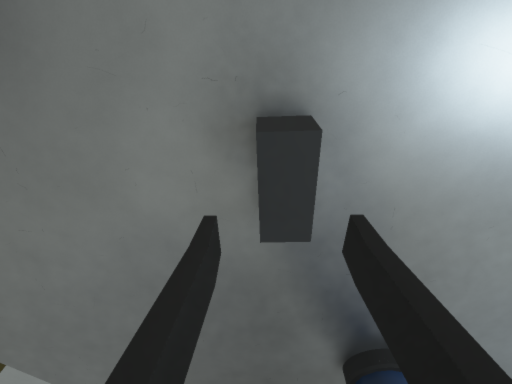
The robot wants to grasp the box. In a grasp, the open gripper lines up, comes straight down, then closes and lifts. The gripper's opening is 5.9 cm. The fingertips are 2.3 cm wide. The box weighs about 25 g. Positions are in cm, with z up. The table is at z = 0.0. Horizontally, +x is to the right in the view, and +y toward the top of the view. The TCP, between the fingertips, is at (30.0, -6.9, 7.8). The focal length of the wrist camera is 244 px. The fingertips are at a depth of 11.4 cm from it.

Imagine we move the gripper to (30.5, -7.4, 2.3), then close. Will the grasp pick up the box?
Yes.

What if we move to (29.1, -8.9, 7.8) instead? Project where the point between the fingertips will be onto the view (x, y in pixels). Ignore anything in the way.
(261, 264)

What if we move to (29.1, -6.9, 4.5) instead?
(261, 197)

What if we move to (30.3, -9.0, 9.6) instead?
(289, 298)

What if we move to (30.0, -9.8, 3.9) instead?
(274, 229)

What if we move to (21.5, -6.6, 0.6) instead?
(155, 164)

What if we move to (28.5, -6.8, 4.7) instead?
(251, 198)

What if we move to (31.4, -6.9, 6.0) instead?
(304, 212)
